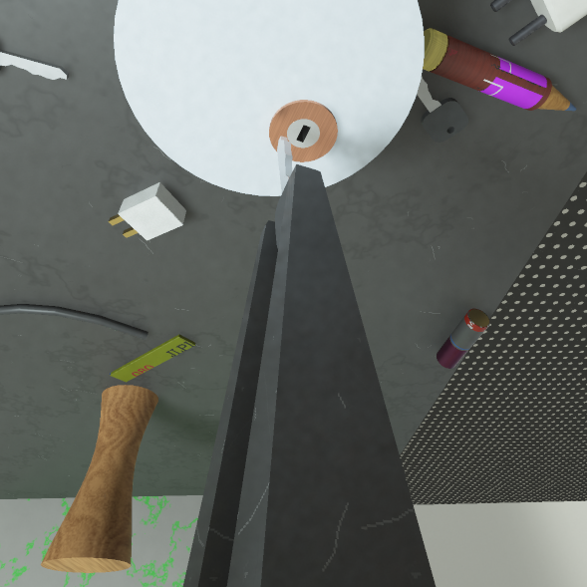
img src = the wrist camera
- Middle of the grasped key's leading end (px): (282, 138)
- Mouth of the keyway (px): (303, 133)
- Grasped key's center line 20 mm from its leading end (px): (287, 172)
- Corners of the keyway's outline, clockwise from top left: (303, 124), (310, 127), (303, 142), (296, 140)
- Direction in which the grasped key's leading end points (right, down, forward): [-0.10, -0.70, 0.71]
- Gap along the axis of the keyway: 9.5 mm
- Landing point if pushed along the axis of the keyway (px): (282, 125)
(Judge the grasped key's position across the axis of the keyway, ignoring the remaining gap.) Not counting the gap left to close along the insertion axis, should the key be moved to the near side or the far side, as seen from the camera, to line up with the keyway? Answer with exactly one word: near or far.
far
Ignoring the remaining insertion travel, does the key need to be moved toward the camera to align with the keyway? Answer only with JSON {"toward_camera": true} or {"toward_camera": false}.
{"toward_camera": false}
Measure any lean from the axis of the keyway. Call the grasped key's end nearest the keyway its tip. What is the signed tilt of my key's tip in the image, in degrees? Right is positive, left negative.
-3°
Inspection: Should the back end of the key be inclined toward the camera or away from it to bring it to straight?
The back end should be inclined 2° toward the camera.
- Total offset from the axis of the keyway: 8.8 mm
